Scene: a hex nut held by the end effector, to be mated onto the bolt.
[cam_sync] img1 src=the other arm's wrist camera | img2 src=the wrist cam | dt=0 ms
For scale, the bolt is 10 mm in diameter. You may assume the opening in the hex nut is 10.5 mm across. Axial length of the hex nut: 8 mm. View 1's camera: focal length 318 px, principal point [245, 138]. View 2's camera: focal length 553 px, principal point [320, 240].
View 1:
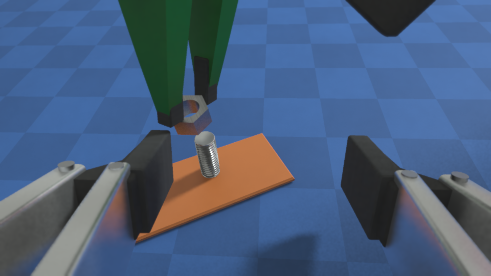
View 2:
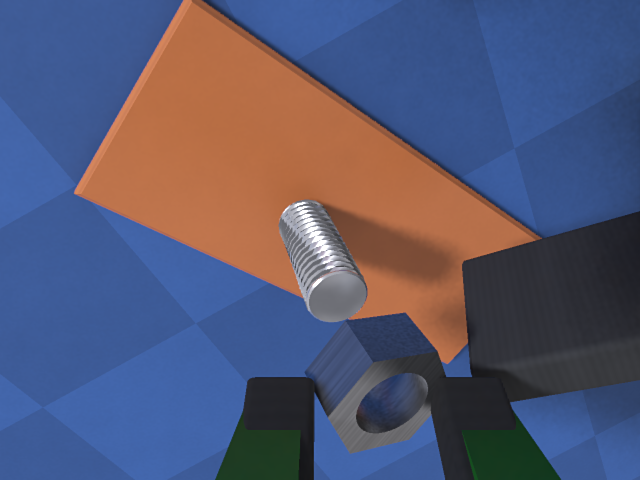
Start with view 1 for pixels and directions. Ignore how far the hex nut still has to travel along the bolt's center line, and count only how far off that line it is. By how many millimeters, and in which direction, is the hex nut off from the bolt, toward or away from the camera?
1.9 mm away from the camera
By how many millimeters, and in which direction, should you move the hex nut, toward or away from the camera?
1.9 mm toward the camera
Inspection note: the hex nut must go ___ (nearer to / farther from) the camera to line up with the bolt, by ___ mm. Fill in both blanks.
Nearer to, 1.9 mm
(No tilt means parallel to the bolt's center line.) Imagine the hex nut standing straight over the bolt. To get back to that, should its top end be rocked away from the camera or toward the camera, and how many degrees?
Away from the camera, 5 degrees.
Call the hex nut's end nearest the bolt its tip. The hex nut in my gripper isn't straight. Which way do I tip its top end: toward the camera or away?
Away from the camera.
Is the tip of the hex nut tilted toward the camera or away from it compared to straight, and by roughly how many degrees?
Away from the camera, 5°
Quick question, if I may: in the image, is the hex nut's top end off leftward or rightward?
It is off 6° leftward.
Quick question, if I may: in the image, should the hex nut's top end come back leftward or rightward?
It should come back 6° rightward.
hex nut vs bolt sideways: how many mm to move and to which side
3.9 mm, right
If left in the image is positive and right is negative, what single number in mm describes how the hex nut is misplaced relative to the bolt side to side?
+3.9 mm
